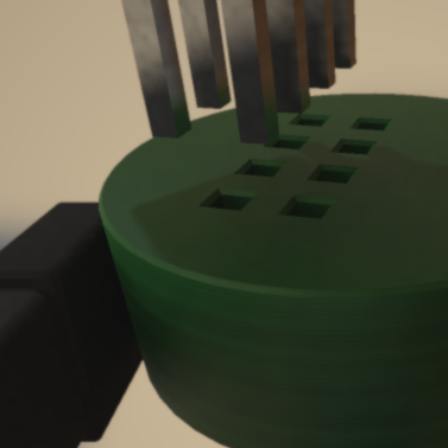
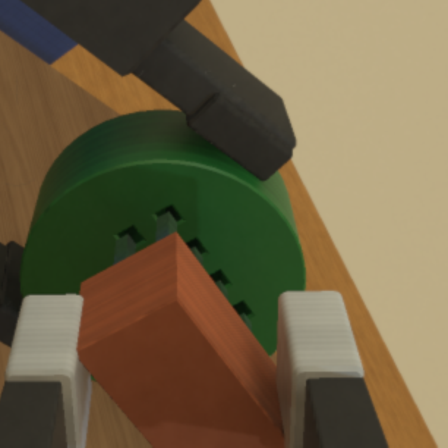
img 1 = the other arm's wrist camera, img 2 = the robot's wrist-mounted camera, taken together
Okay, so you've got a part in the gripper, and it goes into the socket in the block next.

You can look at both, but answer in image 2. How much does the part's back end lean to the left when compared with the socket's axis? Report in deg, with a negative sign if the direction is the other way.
0

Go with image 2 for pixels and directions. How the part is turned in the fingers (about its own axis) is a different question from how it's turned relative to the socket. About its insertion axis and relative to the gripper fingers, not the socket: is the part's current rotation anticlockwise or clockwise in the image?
anticlockwise

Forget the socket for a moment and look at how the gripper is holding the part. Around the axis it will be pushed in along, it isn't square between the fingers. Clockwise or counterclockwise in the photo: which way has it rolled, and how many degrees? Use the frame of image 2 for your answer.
counterclockwise, 31 degrees

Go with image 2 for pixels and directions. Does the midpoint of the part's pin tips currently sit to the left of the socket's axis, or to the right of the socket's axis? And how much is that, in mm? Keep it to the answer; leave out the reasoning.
0.2 mm left

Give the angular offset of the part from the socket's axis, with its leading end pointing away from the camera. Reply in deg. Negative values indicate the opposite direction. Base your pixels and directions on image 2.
0

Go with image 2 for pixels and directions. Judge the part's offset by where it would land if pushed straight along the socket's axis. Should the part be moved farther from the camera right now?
Yes

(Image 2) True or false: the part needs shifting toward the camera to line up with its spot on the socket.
False
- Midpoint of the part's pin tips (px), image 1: (269, 94)
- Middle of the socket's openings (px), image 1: (309, 156)
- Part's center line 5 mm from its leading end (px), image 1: (263, 39)
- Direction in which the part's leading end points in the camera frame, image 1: [0.03, 0.81, 0.58]
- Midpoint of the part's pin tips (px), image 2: (184, 282)
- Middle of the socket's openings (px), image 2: (185, 276)
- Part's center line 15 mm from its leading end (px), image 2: (187, 344)
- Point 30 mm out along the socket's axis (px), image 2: (189, 404)
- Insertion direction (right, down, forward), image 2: [0.02, -0.38, 0.93]
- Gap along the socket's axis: 7.6 mm
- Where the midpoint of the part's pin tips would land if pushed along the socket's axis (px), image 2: (184, 255)
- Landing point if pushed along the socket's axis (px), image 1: (277, 168)
